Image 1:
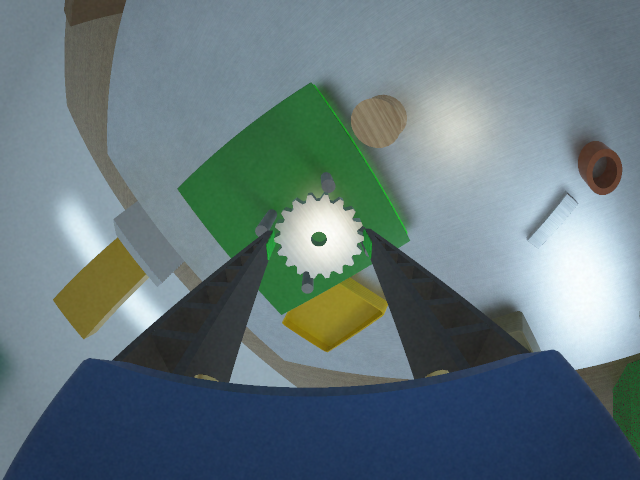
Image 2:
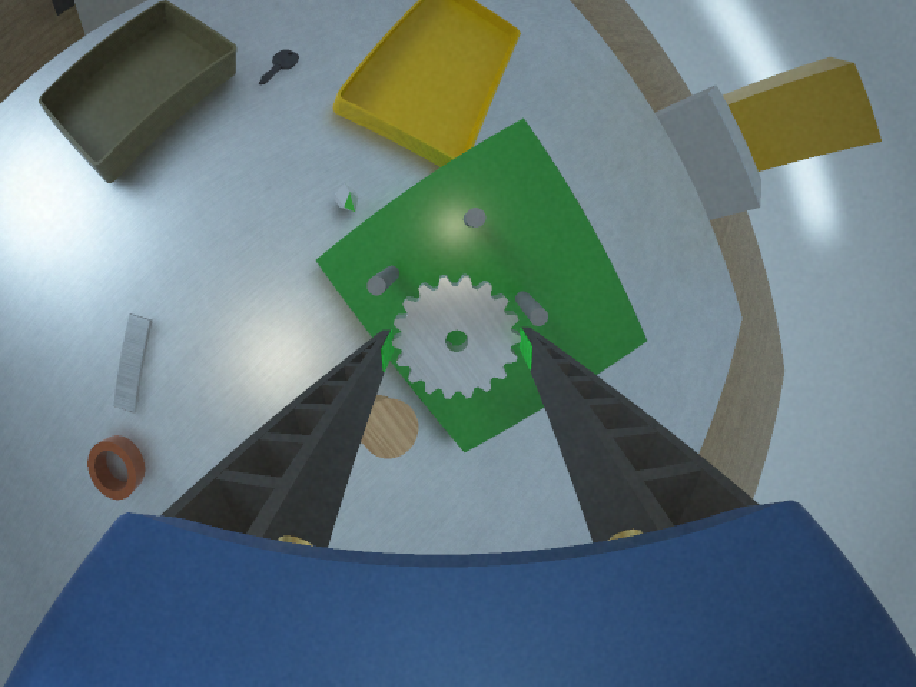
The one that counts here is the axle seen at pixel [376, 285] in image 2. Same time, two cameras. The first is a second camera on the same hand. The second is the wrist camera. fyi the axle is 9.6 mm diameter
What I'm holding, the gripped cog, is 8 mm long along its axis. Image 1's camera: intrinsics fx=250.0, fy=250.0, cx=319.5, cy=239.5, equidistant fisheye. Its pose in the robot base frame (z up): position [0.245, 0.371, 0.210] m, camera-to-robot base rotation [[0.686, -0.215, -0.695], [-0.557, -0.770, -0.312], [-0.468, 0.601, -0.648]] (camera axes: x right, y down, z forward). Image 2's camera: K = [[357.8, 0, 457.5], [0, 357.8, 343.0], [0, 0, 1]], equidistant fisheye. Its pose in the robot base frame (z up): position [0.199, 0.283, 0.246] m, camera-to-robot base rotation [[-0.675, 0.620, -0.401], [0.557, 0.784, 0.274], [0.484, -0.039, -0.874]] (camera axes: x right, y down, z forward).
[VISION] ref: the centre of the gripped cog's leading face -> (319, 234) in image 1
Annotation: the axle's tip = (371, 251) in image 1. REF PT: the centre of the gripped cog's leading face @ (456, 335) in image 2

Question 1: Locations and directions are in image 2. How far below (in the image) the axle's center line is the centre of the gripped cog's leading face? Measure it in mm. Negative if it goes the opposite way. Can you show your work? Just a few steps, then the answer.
Leading end at (456, 335), axle at (376, 285)
Gap along the axis ≈ 17.9 mm
Pushed straight on, it lands at (456, 324)
Its miss has a component of 39.8 px toward the bottom of the picture
Scale that way ≈ 1.96 px/mm
Offset = 39.8 / 1.96 = 20.3 mm
So: 20.3
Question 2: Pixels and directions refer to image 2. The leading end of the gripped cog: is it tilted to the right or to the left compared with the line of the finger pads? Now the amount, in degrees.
left, 2°
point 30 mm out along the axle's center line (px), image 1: (379, 270)
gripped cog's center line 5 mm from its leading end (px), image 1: (319, 237)
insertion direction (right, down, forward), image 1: [-0.01, -0.37, 0.93]
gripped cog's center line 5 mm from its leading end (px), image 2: (456, 338)
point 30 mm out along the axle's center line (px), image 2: (361, 298)
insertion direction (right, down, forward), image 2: [-0.01, -0.32, 0.95]
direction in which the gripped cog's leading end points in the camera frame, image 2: [-0.04, -0.32, 0.95]
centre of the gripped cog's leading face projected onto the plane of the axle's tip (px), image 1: (319, 225)
